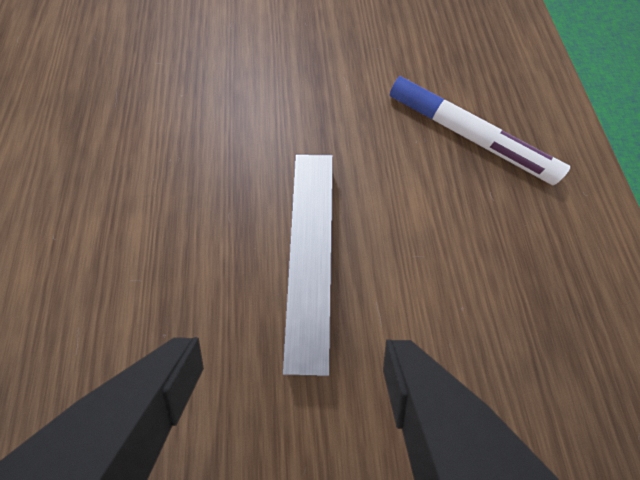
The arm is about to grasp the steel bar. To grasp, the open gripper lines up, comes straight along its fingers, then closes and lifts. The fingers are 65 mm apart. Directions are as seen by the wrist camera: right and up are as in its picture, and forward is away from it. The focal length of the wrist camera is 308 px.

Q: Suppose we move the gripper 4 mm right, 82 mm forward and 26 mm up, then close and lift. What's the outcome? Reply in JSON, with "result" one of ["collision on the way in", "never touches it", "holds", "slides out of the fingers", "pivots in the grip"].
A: {"result": "holds"}

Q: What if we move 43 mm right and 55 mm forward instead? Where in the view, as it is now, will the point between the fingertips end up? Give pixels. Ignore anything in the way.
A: (381, 315)

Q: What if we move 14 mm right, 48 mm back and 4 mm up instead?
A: (340, 424)
